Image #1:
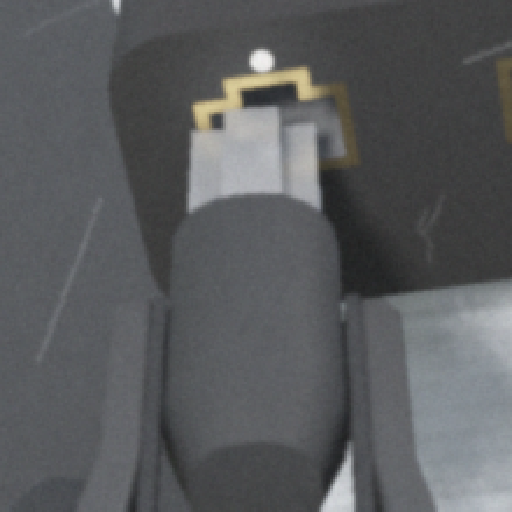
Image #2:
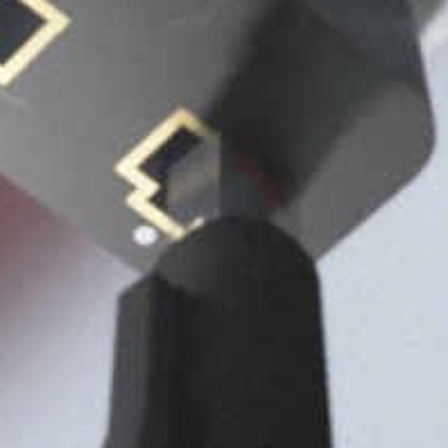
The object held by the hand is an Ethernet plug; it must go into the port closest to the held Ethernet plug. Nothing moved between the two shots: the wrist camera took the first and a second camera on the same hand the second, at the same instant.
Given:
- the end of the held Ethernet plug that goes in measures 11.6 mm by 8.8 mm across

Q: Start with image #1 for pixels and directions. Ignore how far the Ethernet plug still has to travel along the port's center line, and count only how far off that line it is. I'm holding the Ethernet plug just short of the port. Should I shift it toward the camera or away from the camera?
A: I should shift it toward the camera.

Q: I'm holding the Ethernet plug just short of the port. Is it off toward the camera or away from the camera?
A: It's off away from the camera.

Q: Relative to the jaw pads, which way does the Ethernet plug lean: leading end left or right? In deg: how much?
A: 0°

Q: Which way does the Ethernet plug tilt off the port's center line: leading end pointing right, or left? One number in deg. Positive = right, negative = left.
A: 0

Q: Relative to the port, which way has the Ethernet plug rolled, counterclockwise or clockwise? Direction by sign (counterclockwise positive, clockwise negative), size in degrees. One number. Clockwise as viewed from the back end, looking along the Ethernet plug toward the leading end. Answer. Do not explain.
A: -5
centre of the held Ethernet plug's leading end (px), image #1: (256, 154)
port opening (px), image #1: (277, 134)
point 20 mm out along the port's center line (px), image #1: (279, 271)
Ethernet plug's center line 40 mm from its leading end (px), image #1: (256, 467)
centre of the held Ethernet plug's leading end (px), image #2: (234, 183)
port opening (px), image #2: (203, 180)
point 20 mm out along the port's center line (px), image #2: (201, 313)
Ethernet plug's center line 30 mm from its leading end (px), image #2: (236, 395)
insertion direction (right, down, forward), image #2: [0.00, -0.43, 0.90]
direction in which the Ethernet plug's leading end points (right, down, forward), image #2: [0.00, -0.43, 0.90]
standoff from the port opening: 0.1 mm
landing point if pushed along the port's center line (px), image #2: (234, 182)
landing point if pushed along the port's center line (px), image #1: (256, 153)
